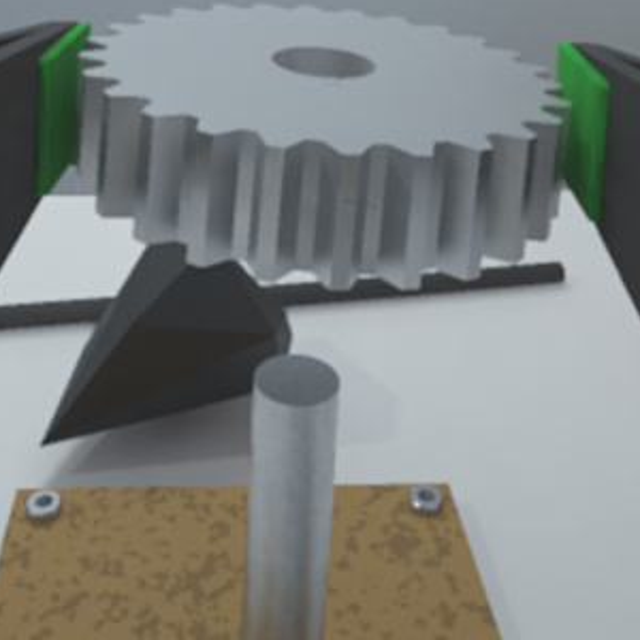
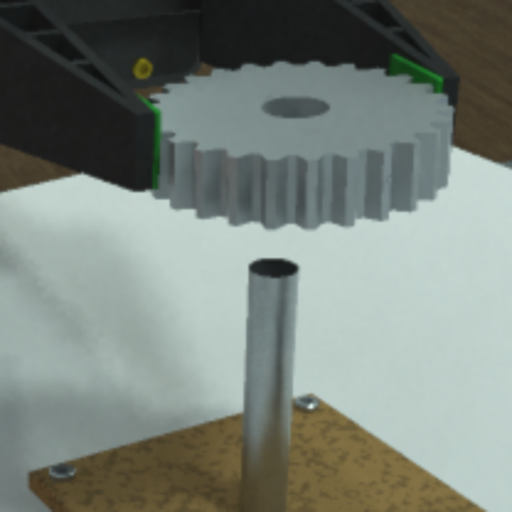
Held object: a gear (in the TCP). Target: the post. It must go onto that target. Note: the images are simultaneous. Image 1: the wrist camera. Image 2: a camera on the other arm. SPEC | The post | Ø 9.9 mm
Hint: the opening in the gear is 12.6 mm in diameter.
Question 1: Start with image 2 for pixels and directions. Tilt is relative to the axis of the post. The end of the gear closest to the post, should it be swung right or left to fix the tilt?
It should be swung left.

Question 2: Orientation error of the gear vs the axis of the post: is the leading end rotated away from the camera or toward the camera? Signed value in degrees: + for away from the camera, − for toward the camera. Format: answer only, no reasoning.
0.4

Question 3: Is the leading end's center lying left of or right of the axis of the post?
Right

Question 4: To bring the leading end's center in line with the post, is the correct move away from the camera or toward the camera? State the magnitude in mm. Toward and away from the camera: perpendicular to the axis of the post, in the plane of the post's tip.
6.8 mm away

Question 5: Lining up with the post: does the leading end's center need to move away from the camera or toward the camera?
Away

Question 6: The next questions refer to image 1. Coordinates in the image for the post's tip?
[297, 379]

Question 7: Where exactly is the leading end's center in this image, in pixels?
[314, 165]

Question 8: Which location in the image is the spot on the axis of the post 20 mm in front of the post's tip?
[306, 210]

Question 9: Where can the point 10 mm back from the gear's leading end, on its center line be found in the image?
[321, 84]

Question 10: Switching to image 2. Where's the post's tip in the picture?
[273, 267]

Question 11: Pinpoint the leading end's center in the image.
[294, 172]

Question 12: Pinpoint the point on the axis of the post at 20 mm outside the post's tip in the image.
[278, 171]

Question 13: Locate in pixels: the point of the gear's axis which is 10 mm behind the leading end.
[295, 121]

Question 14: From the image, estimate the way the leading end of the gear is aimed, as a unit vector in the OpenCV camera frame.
[0.05, 0.89, 0.46]

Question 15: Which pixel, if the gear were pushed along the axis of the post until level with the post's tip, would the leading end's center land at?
[288, 282]

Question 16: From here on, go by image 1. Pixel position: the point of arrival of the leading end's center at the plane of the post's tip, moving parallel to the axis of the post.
[304, 342]

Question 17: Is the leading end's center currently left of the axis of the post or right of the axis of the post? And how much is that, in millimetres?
0.6 mm right
